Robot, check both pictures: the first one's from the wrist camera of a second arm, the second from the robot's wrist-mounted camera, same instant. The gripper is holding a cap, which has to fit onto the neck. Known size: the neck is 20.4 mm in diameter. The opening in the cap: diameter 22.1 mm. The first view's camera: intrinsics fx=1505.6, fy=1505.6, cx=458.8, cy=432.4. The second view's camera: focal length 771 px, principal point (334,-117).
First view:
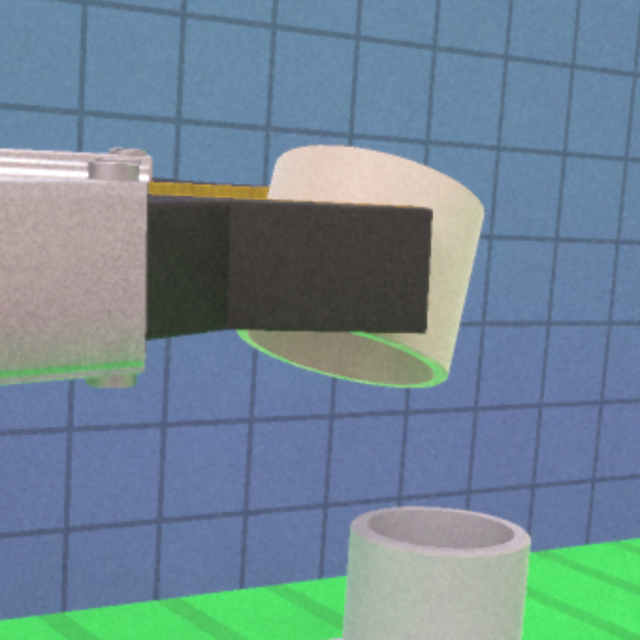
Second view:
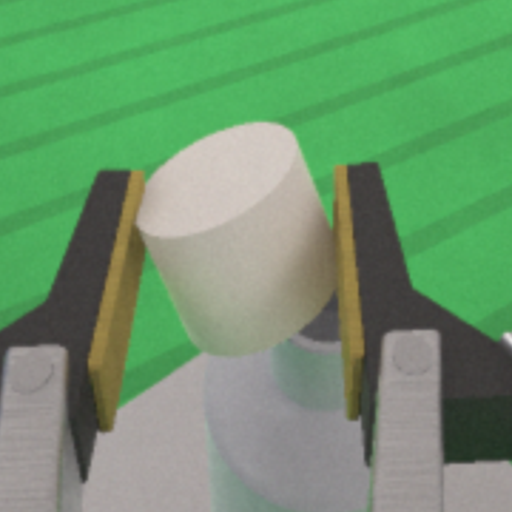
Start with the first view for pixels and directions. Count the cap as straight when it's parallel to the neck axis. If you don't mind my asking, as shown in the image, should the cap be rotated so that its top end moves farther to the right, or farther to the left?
Its top end should move 8.5° farther to the left.

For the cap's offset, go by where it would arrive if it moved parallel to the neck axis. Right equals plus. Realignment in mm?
12.9 mm

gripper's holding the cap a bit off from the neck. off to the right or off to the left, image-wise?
to the left

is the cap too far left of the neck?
yes

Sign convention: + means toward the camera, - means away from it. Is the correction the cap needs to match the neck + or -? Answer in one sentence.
The correction is +.

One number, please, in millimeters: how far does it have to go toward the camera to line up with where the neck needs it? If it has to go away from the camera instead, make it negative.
+8.5 mm

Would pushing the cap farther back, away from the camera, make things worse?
Yes

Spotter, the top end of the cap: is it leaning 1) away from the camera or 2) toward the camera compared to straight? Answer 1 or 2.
1
